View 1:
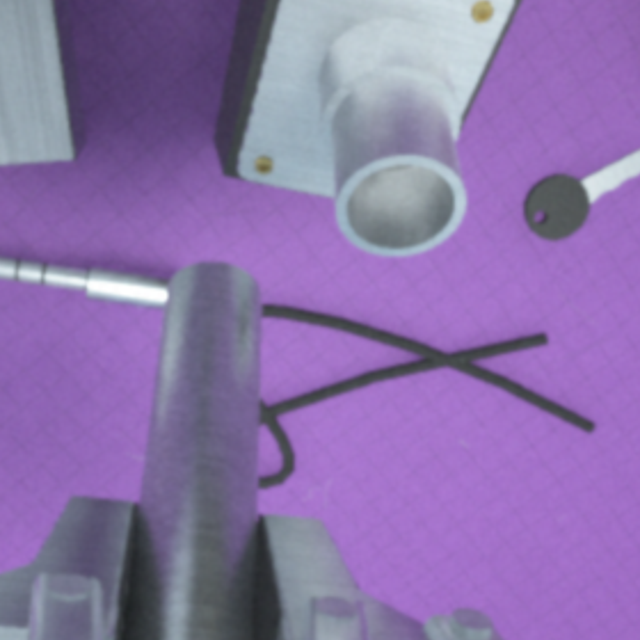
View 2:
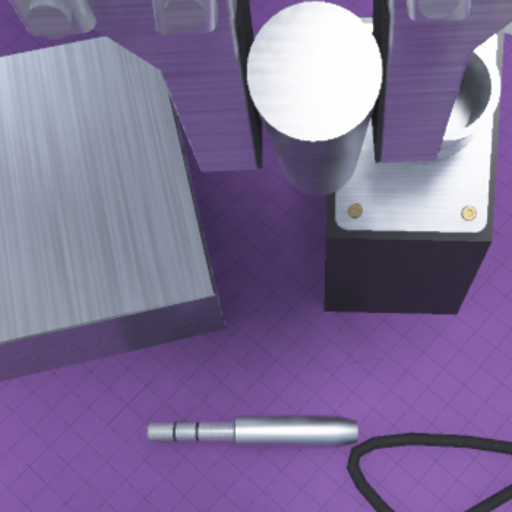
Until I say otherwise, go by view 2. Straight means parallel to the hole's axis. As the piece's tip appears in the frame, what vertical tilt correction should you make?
Tip tilted up
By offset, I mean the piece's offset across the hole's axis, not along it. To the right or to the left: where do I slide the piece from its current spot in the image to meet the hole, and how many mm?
To the right, 30 mm
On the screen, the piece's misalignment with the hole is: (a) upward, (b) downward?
(b) downward
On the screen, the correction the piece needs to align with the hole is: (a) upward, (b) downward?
(a) upward
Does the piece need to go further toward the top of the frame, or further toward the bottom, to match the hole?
Further toward the top
